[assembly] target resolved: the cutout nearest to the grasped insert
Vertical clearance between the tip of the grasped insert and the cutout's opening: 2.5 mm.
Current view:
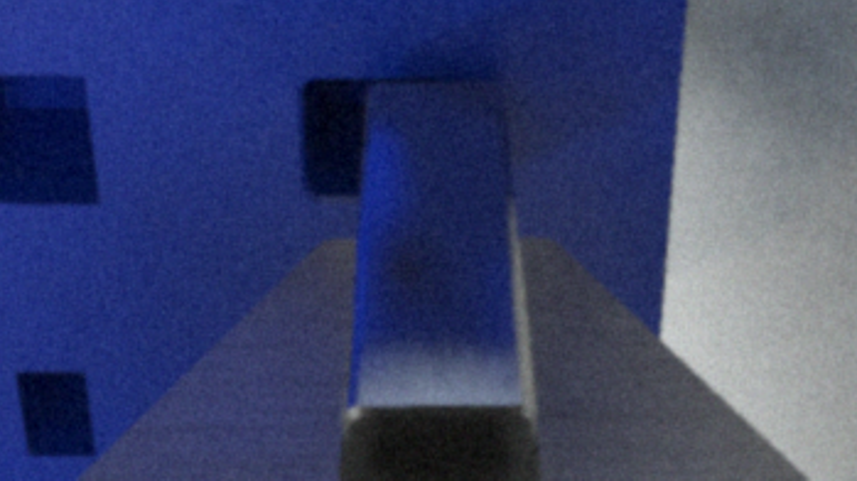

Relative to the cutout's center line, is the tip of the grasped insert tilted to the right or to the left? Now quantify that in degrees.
Left, 1°
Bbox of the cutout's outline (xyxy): [301, 81, 444, 199]
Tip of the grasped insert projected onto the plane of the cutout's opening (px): (436, 123)
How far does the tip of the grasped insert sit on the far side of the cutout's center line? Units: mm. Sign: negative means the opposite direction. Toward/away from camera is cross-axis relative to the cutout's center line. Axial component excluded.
-2.7
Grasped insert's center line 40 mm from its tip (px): (440, 457)
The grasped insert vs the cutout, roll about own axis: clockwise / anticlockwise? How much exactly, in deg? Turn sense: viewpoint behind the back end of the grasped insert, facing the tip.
0°
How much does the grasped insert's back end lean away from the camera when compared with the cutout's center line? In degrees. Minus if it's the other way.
2
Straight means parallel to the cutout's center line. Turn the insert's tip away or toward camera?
away
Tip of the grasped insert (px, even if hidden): (435, 137)
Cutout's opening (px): (374, 141)
